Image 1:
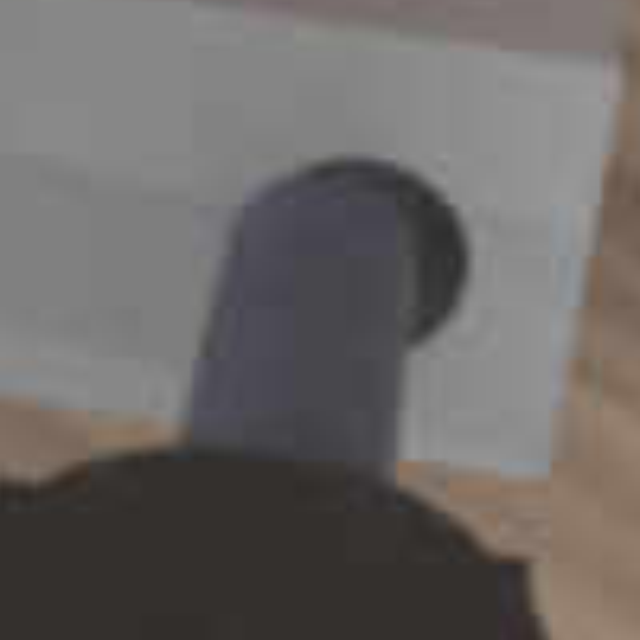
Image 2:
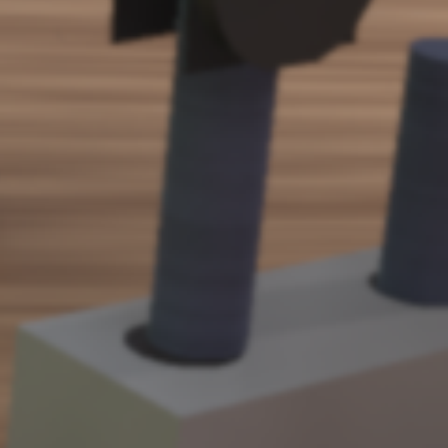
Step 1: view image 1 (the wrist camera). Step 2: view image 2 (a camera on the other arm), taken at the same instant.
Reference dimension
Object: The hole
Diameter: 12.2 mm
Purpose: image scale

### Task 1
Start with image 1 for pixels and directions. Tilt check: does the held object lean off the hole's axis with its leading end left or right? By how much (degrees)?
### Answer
0°
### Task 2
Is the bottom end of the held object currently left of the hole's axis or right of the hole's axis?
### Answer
Left
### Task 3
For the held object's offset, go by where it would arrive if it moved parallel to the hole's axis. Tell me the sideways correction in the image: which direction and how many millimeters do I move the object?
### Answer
Right, 2 mm
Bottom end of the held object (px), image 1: (320, 257)
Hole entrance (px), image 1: (356, 260)
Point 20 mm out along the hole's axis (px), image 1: (321, 482)
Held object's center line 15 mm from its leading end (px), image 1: (293, 416)
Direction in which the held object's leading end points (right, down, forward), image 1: [0.03, -0.28, 0.96]
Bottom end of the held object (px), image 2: (197, 339)
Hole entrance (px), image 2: (183, 344)
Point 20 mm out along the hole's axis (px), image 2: (204, 154)
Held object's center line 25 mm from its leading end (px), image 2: (223, 101)
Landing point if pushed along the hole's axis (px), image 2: (197, 340)
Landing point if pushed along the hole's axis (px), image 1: (321, 255)
